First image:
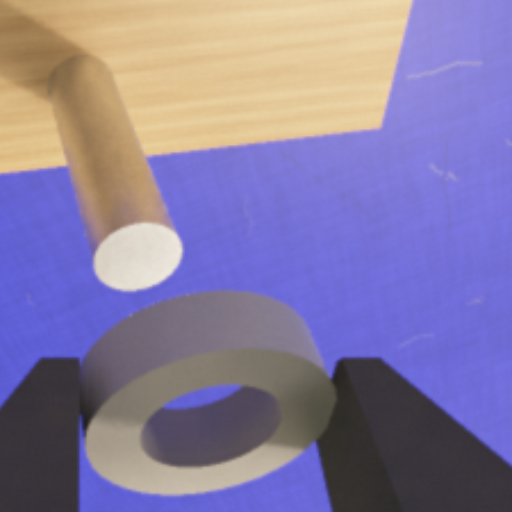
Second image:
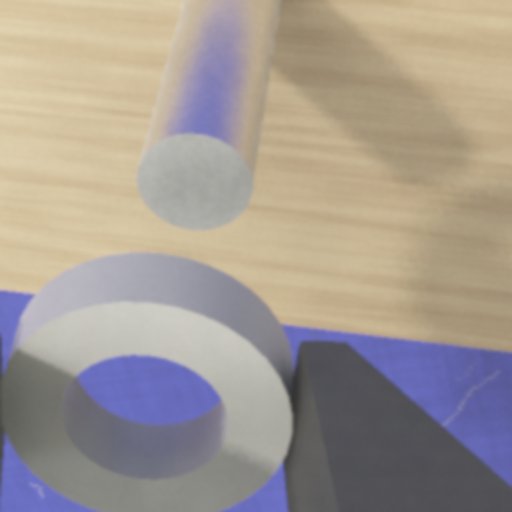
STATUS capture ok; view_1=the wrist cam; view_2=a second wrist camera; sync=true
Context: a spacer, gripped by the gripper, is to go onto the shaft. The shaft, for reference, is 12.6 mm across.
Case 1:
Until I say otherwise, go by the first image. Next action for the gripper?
Tilt the spacer's tail end 3 degrees right and 2 degrees to the near side, pivoting on its leading end. Shift the spacer 2.1 mm left and 4.4 mm to the far side. Then slide it straight on.
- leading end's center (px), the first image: (193, 368)
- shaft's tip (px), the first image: (138, 257)
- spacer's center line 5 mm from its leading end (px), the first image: (205, 407)
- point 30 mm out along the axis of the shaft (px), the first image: (199, 441)
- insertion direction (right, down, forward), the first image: [-0.17, -0.60, 0.79]
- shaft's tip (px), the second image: (194, 183)
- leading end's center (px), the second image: (152, 365)
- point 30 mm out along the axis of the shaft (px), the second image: (154, 374)
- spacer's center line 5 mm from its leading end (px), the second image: (147, 400)
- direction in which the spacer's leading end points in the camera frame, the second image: [0.11, -0.62, 0.78]
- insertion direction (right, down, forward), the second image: [0.15, -0.65, 0.74]
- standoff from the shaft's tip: 23.9 mm
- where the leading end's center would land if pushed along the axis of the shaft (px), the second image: (184, 218)
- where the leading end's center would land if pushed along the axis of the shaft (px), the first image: (144, 231)

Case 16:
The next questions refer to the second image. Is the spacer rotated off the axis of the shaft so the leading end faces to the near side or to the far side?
far side
